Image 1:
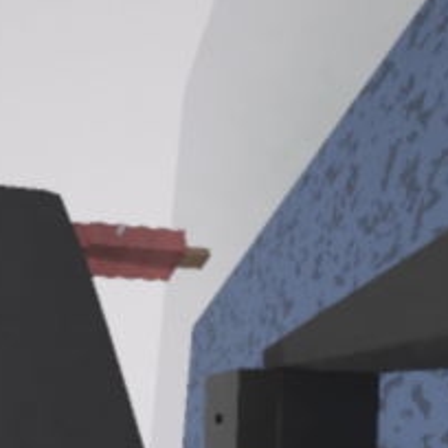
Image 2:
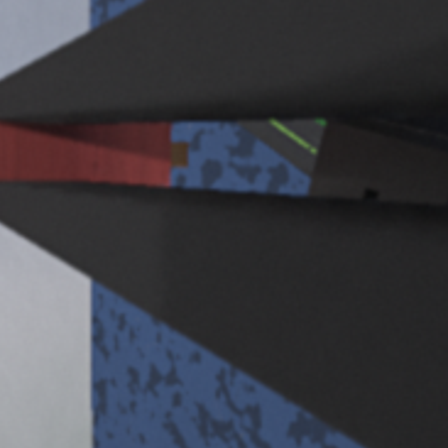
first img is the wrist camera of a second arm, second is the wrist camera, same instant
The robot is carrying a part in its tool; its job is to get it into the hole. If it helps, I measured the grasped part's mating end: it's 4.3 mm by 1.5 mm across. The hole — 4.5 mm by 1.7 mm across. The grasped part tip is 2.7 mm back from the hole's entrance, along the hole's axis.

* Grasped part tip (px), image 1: (205, 259)
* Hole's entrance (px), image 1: (219, 418)
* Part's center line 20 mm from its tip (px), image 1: (88, 250)
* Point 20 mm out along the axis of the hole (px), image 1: (100, 416)
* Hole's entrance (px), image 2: (367, 205)
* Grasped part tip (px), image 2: (185, 154)
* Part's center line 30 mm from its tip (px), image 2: (35, 151)
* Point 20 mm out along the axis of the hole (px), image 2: (249, 225)
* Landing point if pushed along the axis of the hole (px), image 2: (197, 153)
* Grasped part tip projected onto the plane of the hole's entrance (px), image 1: (220, 260)
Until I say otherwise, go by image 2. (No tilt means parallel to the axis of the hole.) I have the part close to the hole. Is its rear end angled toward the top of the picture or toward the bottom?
Top
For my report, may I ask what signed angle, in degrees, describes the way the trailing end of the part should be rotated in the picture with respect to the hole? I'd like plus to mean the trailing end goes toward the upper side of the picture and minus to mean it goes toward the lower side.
-6°
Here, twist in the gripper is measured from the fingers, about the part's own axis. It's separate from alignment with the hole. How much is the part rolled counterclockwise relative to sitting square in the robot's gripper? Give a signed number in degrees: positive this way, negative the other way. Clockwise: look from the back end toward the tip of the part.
0
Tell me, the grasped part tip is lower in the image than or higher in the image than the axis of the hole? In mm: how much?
Higher, 10.9 mm
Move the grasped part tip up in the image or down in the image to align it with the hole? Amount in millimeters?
Down, 10.9 mm
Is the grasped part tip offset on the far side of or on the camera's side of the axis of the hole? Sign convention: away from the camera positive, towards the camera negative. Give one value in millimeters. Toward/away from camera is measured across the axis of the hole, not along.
24.6
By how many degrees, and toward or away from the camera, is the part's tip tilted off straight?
5 degrees, away from the camera.
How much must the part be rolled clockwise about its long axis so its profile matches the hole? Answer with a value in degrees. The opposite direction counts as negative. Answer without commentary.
17
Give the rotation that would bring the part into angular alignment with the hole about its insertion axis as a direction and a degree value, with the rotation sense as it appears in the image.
clockwise 17 deg
